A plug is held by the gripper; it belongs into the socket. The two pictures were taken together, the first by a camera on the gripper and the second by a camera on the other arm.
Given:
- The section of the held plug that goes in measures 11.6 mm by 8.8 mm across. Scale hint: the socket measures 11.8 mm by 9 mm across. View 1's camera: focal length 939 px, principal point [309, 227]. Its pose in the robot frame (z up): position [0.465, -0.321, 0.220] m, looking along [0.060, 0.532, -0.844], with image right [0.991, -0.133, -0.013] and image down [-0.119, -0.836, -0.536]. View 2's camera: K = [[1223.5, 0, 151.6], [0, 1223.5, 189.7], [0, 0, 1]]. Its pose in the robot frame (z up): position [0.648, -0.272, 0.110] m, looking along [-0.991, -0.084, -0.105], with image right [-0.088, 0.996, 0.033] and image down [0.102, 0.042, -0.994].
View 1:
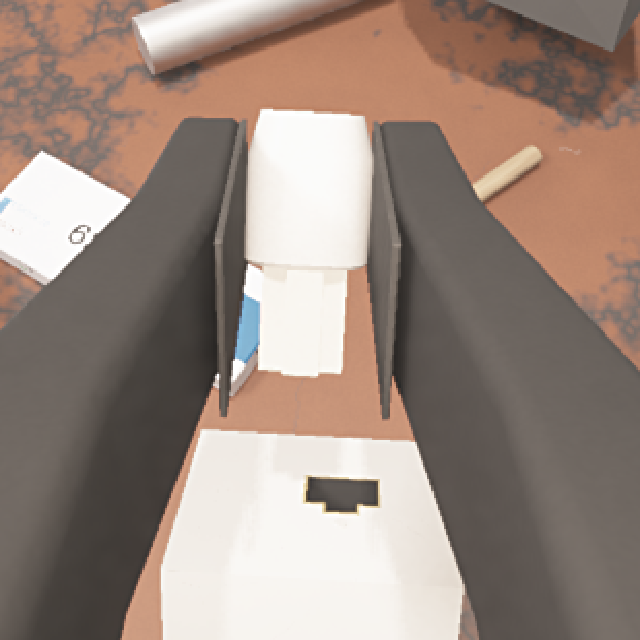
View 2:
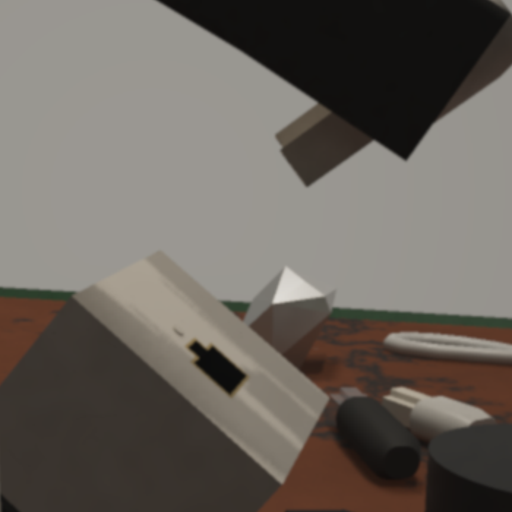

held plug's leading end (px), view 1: [299, 366]
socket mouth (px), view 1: [341, 491]
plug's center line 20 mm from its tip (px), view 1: [307, 228]
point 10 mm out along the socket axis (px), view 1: [344, 439]
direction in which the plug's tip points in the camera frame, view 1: [-0.05, 0.99, 0.11]
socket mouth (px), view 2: [220, 369]
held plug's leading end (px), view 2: [298, 164]
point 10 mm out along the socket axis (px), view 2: [264, 319]
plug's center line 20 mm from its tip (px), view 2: [412, 82]
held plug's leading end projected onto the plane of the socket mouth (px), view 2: [176, 310]
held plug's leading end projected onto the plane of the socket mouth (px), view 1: [295, 532]
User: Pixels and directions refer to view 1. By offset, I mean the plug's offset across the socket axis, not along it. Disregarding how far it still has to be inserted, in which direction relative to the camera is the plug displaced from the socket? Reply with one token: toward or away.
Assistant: toward
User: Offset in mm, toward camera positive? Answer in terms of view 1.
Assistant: 11 mm
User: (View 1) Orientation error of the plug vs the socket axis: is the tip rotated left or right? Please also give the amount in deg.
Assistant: 1.1° left
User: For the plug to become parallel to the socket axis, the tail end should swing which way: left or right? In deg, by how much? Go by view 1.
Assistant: 1.1° left
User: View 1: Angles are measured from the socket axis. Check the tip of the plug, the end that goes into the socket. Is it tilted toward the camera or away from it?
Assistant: Toward the camera
